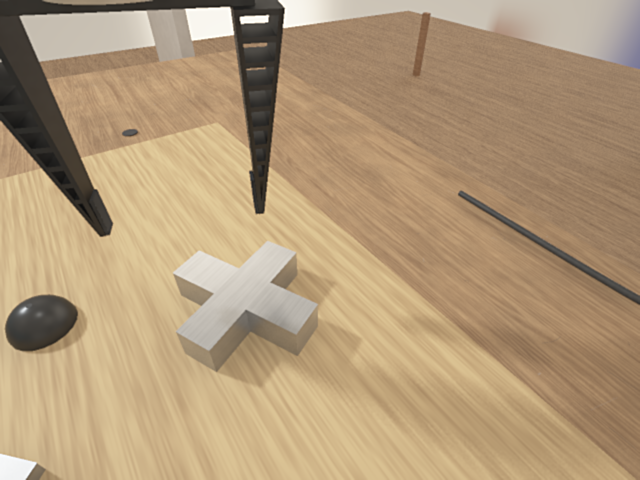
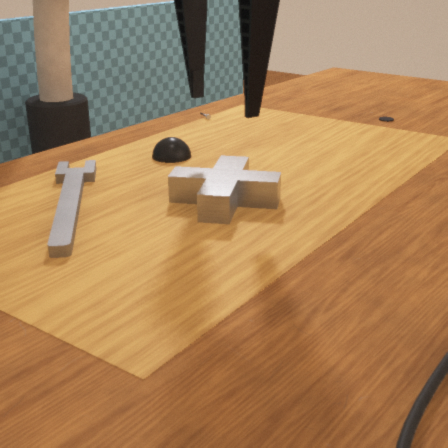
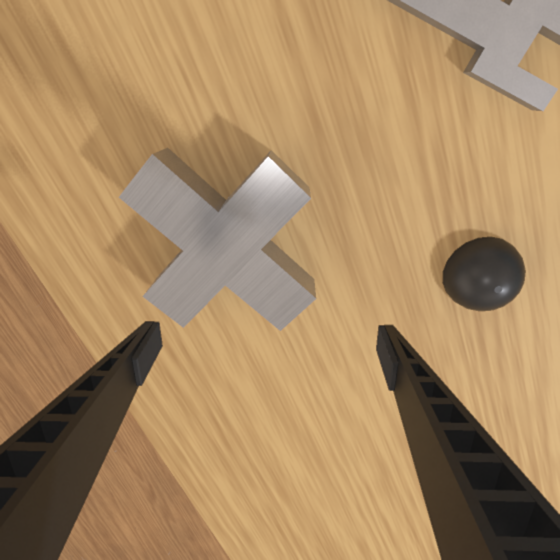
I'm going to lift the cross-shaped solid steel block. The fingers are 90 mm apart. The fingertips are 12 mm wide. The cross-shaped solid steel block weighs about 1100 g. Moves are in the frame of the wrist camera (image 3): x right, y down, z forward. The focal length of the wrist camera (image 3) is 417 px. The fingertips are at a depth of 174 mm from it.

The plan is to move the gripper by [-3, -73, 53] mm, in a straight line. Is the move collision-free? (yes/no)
no
